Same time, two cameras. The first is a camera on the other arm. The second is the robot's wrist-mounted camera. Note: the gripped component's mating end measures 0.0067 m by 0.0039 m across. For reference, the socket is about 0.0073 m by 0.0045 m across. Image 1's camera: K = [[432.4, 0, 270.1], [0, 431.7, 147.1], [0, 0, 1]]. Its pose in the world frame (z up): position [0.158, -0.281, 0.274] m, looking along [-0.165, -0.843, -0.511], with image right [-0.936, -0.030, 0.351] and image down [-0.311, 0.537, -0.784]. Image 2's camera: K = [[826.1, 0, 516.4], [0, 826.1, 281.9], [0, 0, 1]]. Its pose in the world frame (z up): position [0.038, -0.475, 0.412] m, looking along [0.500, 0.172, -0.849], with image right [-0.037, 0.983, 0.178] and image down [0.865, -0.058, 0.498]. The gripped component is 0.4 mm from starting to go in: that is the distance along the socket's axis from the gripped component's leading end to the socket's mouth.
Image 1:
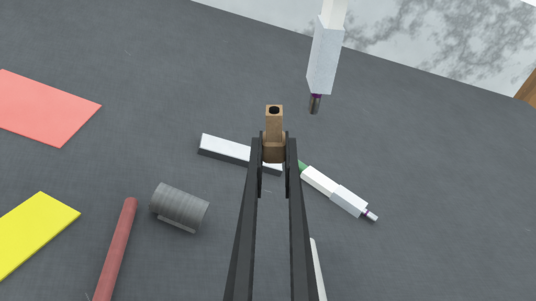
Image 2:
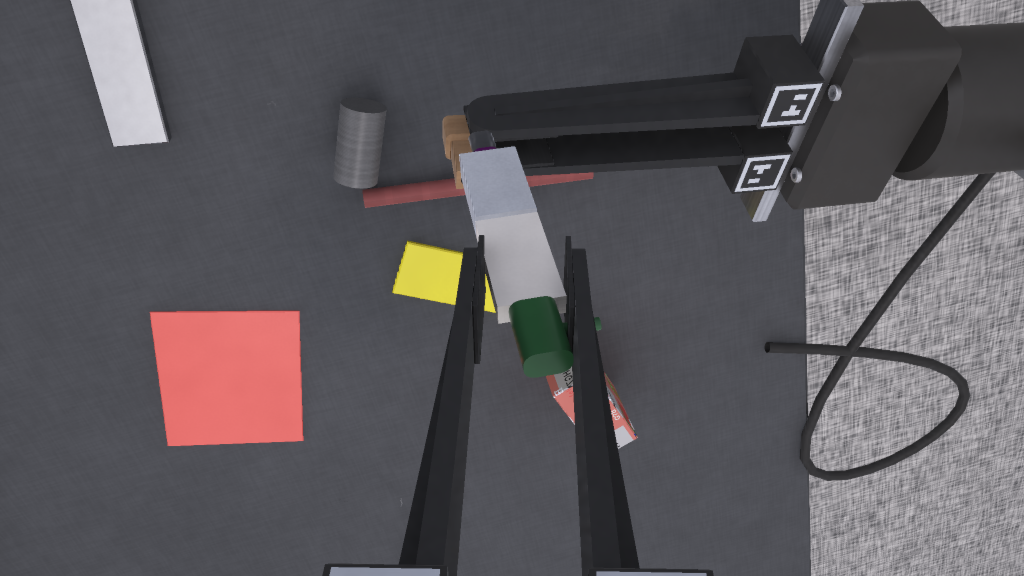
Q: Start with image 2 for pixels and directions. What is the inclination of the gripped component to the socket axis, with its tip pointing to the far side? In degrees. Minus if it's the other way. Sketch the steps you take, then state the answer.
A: If it were straight, the gripped component would be seen about 42° from end-on
It's seen about 35° from end-on
Its back end leans 42 - 35 = 7° to the near side, so its tip points to the far side
=> 7
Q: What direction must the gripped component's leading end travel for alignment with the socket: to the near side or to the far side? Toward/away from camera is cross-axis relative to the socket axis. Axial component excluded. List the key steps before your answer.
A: Image 2: tip at [480, 137], socket at [473, 179]
Image 1: tip at [312, 110], socket at [274, 110]
Let g be the gap along the axis, d the offset away from image 2's camera, and s the offset to the right in image 2
s ≈ 4.3 mm
In image 2 it looks -10.9 mm out along the axis: 0.7 g + 0.72 d - 0.01 s = -10.9
In image 1 it looks -0.2 mm out along the axis: 0.88 g - 0.09 d - 0.46 s = -0.2
Solving: g = 0.4 mm, d = -15.5 mm
=> Far side
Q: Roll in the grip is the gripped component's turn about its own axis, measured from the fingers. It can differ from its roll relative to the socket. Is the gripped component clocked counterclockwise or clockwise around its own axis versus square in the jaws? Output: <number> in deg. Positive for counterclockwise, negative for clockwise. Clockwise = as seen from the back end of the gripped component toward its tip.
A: 1
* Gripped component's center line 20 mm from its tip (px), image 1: [321, 66]
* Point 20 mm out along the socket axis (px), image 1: [274, 65]
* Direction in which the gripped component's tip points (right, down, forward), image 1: [-0.12, 0.82, 0.56]
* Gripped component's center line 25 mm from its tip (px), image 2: [497, 192]
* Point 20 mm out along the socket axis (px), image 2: [483, 229]
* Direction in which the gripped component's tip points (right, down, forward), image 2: [-0.20, -0.68, 0.70]
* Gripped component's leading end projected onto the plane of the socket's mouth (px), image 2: [480, 135]
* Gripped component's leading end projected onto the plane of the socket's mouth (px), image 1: [312, 111]
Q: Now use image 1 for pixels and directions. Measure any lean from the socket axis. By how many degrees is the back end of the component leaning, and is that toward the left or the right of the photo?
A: 7°, toward the right.
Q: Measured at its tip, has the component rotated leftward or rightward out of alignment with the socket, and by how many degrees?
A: Leftward, 7°
